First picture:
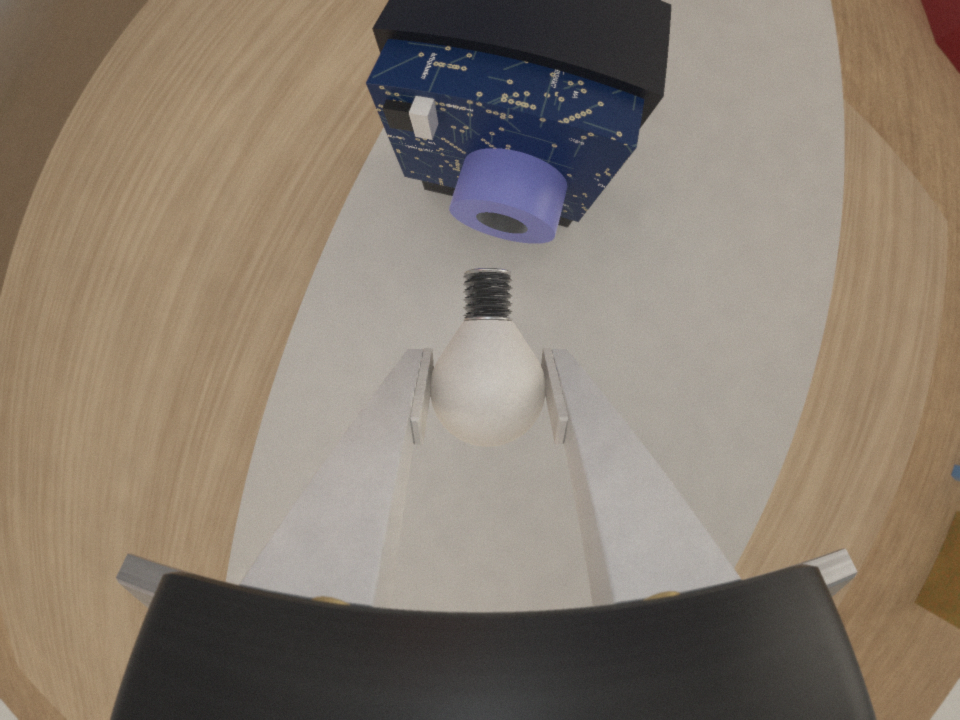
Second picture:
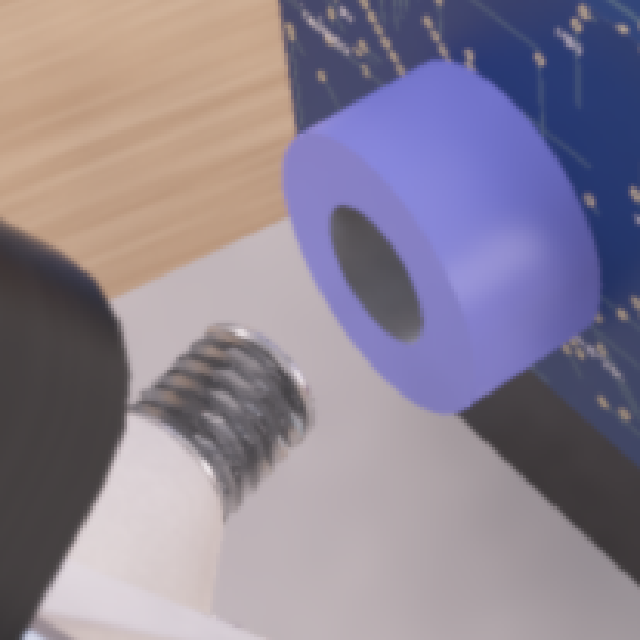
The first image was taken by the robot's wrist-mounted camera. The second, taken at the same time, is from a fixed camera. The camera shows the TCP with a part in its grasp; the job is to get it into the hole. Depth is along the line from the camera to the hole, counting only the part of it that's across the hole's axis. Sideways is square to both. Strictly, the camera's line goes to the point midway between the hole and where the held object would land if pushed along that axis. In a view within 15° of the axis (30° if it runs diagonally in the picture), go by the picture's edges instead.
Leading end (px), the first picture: [487, 272]
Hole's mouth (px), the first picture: [501, 223]
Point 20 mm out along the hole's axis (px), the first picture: [479, 303]
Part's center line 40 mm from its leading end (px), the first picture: [487, 439]
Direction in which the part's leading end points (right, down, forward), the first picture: [0.00, -1.00, -0.01]
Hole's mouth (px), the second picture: [375, 274]
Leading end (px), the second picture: [262, 377]
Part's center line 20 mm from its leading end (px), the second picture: [93, 545]
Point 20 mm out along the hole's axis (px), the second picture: [170, 398]
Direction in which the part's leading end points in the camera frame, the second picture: [0.60, -0.53, 0.61]
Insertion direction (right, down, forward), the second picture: [0.79, -0.42, 0.45]
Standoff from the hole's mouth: 12 mm
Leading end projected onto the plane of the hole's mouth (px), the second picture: [377, 306]
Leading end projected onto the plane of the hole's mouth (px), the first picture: [500, 227]

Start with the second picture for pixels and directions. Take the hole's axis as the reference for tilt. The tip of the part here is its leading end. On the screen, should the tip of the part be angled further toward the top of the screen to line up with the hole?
No

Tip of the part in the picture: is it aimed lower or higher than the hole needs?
higher

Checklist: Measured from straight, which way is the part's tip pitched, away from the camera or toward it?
The tip is pitched 10° away from the camera.

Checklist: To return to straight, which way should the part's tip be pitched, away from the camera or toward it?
The tip should be pitched 10° toward the camera.

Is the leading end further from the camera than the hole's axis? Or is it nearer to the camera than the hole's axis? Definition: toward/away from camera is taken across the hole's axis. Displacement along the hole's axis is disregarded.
Further

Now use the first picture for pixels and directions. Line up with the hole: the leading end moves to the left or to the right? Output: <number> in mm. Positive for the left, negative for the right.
0
